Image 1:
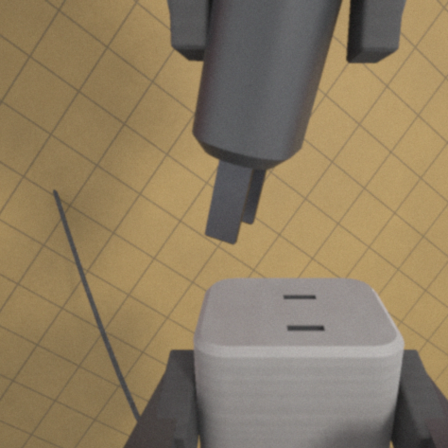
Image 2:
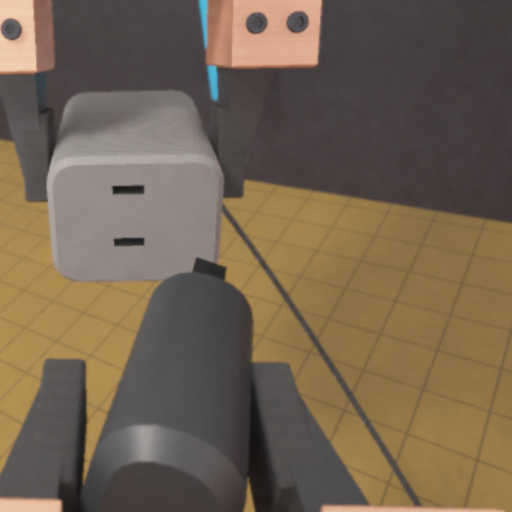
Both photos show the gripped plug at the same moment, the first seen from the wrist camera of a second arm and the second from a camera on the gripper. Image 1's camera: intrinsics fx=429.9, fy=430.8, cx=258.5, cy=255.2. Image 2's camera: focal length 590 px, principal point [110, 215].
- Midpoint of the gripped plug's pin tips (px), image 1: [230, 229]
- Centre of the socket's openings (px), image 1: [302, 311]
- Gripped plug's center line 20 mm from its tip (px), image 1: [252, 133]
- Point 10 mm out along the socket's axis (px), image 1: [304, 264]
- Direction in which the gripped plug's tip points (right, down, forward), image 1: [-0.23, 0.87, 0.43]
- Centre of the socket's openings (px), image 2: [128, 216]
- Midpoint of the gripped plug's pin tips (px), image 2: [201, 290]
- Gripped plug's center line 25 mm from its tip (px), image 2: [186, 362]
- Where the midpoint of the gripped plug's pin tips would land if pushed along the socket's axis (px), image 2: [193, 256]
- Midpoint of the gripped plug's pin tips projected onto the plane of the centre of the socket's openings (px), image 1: [232, 288]
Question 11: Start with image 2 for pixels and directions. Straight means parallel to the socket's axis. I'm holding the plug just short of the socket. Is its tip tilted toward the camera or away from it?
Away from the camera.
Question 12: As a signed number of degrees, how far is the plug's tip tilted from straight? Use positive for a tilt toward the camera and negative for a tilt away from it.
-7°
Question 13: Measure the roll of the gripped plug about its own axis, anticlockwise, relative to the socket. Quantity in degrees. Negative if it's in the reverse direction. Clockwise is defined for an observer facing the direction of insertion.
-15
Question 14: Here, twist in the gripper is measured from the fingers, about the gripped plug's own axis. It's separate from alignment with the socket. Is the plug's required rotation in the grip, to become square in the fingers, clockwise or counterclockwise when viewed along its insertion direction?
Counterclockwise
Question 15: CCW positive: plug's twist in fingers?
-13°
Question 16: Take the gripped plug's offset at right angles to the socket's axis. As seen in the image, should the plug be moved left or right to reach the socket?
Left
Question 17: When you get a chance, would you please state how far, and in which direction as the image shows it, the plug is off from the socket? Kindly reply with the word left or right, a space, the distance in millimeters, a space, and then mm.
right 13 mm
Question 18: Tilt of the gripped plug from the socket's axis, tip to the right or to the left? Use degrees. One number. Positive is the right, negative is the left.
12
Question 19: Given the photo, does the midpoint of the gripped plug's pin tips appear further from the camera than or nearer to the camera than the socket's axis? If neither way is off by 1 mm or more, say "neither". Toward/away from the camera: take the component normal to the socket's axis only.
Further
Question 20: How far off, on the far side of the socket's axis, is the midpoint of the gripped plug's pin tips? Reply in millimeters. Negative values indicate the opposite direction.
12
